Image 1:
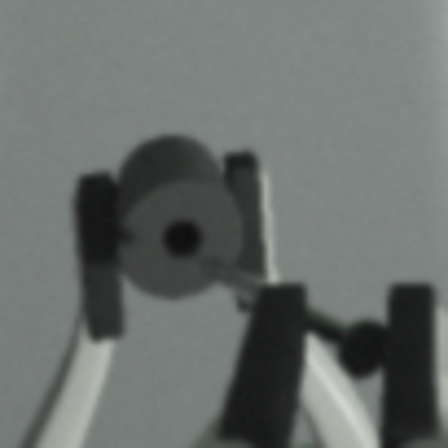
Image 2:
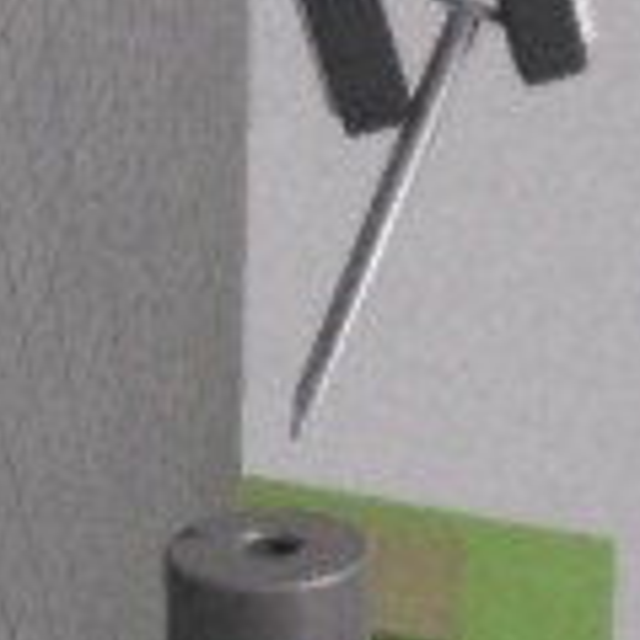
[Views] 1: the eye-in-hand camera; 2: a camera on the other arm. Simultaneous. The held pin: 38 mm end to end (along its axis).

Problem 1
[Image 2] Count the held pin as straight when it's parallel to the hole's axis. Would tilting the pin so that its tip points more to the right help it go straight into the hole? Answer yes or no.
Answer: yes
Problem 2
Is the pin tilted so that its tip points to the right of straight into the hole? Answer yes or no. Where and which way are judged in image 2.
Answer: no
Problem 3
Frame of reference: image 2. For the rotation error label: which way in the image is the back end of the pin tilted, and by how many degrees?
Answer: Right, 21°
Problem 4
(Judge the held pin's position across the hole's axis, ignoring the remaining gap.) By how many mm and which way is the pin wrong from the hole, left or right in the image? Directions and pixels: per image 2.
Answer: 1.9 mm right
